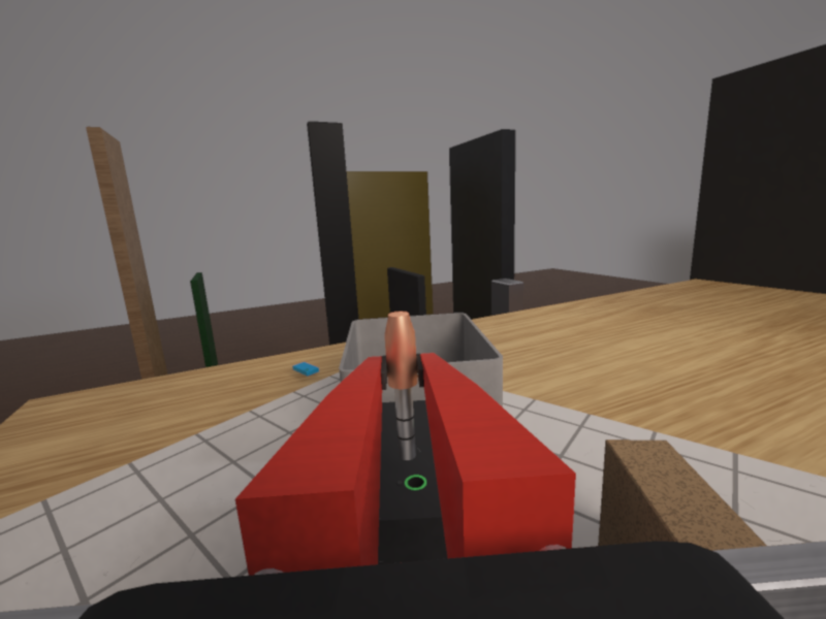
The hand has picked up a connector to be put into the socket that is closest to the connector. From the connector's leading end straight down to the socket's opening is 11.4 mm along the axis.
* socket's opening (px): (415, 482)
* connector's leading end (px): (407, 457)
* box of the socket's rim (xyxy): [407, 476, 424, 488]
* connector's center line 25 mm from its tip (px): (403, 395)
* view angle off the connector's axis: 56°
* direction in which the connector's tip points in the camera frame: [0.05, 0.98, 0.21]
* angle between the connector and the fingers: 91°
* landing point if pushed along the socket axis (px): (409, 483)

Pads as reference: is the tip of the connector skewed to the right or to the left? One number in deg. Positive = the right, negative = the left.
0

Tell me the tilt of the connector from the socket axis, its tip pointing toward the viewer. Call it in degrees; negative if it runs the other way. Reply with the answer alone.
1

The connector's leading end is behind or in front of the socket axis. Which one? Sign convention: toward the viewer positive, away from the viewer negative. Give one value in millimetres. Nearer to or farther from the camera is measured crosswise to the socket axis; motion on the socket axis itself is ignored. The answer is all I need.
0.5
